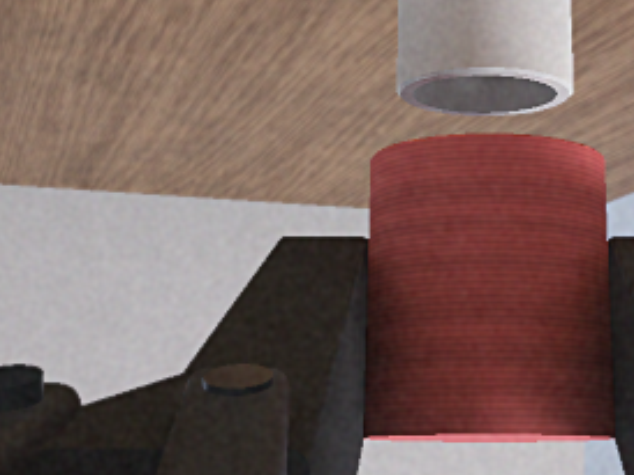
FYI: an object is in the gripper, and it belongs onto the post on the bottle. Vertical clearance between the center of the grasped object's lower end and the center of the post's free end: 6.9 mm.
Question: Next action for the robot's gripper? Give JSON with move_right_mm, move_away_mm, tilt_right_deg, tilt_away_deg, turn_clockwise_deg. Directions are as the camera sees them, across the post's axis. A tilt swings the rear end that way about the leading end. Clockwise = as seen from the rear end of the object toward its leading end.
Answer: {"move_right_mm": -0.2, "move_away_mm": -0.3, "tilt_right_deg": 0, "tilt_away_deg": 0, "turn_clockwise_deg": 0}
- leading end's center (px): [487, 159]
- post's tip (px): [484, 95]
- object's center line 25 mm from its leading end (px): [489, 413]
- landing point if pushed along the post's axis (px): [487, 95]
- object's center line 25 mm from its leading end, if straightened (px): [489, 413]
